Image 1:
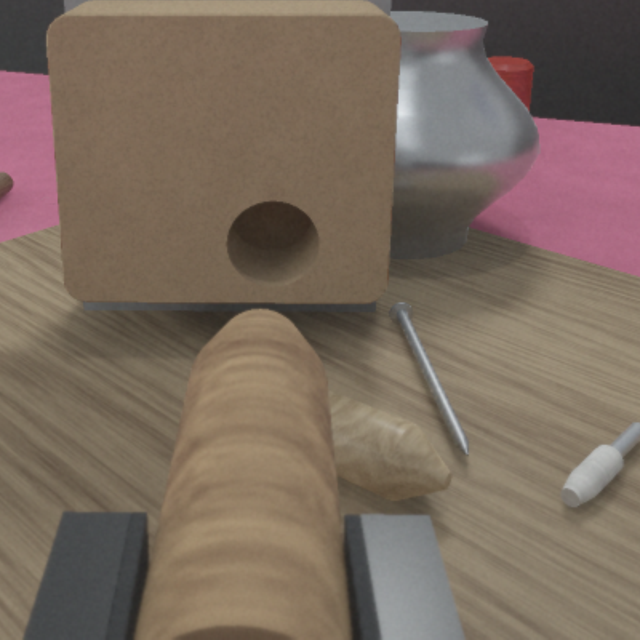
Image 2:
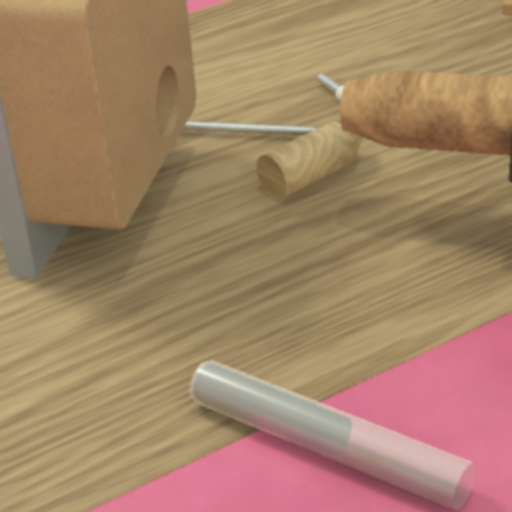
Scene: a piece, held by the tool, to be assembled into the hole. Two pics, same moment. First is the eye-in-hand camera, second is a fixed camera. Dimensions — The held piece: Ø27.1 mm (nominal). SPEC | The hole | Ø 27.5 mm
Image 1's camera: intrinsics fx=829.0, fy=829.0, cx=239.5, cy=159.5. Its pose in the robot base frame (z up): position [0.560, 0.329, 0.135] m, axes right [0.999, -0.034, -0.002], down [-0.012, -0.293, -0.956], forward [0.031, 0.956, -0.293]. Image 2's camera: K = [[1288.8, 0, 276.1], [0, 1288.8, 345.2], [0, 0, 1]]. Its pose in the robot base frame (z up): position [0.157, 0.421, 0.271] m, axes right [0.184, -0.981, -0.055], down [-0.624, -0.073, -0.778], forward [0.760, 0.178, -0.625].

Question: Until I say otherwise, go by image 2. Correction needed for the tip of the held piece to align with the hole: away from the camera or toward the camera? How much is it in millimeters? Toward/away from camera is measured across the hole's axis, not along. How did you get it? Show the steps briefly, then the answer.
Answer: Image 2: tip at (345, 105), hole at (167, 102)
Image 1: tip at (260, 346), hole at (272, 244)
Let g be the gap along the axis, d the offset away from image 2's camera, and s the offset downward in image 2
s ≈ -3.1 mm
In image 2 it looks 64.3 mm out along the axis: 0.95 g + 0.31 d = 64.3
In image 1 it looks -3.8 mm across the axis (right is positive): 0.85 d - 0.53 s = -3.8
Solving: g = 69.8 mm, d = -6.4 mm
Answer: Away, 6.4 mm
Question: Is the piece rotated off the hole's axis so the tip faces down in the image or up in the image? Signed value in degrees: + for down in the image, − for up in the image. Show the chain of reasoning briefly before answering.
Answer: Tip at (345, 105)
50 mm back along its center line: (484, 114)
If it were straight, that would be at (484, 114)
The difference has a component of 0.3 px up in the image
At about 2.89 px/mm, that's 0.3 / 2.89 = 0.1 mm
Its rear end leans asin(0.1 / 50) = 0° that way
Answer: 0
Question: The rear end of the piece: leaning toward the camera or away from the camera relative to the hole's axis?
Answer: Toward
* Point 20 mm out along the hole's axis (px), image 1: (274, 273)
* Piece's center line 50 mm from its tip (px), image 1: (251, 504)
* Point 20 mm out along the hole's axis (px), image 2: (218, 105)
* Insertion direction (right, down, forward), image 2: [-0.97, -0.11, 0.22]
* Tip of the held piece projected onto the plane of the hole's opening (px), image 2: (162, 93)
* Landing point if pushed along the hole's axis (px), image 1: (259, 226)
